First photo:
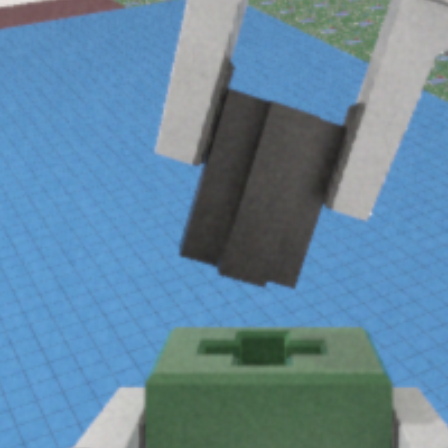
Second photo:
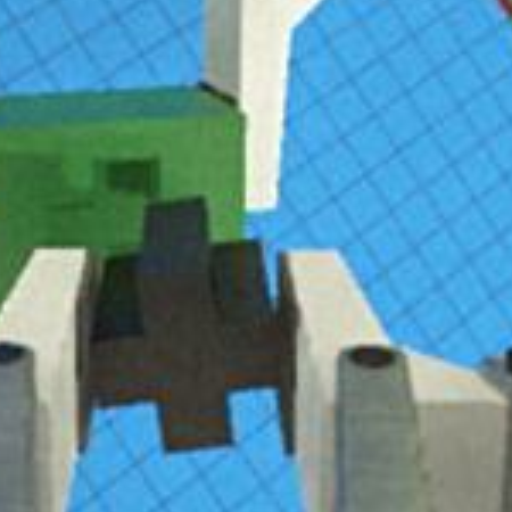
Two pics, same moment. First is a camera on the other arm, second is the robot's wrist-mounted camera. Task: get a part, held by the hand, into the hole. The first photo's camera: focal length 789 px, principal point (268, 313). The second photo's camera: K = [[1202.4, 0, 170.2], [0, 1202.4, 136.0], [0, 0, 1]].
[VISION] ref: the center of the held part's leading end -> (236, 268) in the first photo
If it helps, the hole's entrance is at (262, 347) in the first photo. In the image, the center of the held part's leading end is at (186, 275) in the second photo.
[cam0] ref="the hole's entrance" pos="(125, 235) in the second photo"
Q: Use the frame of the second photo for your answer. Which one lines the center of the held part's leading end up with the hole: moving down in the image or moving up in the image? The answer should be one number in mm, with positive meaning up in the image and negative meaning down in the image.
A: 2.0

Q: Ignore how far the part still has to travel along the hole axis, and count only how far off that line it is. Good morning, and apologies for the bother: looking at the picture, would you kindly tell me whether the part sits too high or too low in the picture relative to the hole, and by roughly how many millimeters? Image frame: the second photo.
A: Too low, by 2.0 mm
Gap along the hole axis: 15.3 mm
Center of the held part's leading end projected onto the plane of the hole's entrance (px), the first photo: (236, 344)

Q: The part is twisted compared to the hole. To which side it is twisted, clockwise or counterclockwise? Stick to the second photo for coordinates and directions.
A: Counterclockwise

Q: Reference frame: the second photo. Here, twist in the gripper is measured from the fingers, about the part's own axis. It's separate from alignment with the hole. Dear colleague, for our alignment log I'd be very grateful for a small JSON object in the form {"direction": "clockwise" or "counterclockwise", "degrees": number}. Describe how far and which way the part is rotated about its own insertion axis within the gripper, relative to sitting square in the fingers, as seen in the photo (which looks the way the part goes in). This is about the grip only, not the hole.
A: {"direction": "counterclockwise", "degrees": 8}

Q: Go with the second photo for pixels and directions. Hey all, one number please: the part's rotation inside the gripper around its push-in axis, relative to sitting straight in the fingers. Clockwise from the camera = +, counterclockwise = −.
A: -8°
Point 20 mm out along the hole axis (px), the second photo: (161, 276)
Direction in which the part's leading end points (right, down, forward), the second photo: [0.01, -0.23, 0.97]
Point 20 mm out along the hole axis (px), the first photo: (262, 245)
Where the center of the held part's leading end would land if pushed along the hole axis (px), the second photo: (157, 244)
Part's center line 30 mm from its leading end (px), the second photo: (186, 359)

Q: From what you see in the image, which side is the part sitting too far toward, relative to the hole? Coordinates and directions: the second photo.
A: The right

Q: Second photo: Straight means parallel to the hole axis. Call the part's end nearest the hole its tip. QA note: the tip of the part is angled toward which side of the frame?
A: Right
